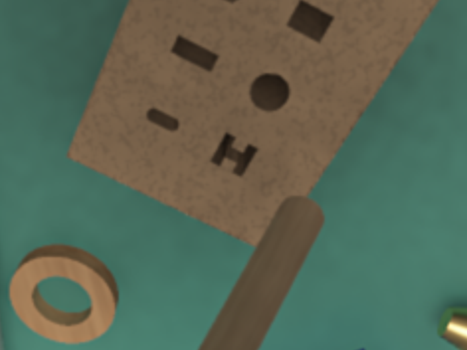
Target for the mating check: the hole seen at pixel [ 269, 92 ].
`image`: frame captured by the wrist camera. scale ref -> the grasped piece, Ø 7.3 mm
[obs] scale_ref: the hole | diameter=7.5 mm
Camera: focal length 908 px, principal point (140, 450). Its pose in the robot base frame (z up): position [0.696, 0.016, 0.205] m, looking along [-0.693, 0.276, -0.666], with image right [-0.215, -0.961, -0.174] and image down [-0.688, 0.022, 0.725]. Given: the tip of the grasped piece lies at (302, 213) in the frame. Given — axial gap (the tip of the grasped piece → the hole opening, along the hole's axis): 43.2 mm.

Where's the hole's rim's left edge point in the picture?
(249, 90)

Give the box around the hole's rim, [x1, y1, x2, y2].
[249, 72, 289, 111]

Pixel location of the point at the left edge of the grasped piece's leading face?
(279, 207)

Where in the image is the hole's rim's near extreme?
(271, 72)

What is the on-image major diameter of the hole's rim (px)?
40

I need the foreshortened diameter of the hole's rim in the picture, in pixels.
38

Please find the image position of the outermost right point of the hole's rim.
(289, 94)

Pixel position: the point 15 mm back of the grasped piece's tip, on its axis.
(267, 278)

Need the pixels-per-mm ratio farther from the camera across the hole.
5.2

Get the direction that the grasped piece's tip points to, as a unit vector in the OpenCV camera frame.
[0.43, -0.75, 0.50]

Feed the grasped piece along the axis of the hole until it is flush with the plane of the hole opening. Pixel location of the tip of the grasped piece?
(315, 84)

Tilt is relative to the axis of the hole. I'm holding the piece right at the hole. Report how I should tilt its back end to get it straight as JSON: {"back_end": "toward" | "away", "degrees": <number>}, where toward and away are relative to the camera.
{"back_end": "toward", "degrees": 8}

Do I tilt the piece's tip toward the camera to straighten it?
No.

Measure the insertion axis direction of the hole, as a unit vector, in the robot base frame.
[0.00, 0.00, -1.00]

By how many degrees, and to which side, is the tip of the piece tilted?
15° to the right

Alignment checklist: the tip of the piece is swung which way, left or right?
right

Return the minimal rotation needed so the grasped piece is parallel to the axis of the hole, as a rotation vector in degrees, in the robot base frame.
[17, 4, 0]

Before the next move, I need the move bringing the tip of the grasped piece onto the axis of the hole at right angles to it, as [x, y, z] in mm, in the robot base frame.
[-0.3, 8.5, 0.0]

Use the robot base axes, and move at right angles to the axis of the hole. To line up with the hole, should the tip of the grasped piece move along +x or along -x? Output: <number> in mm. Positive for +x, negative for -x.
-0.3

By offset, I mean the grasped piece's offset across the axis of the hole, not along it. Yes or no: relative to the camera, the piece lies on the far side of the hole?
No

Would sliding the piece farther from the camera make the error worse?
No
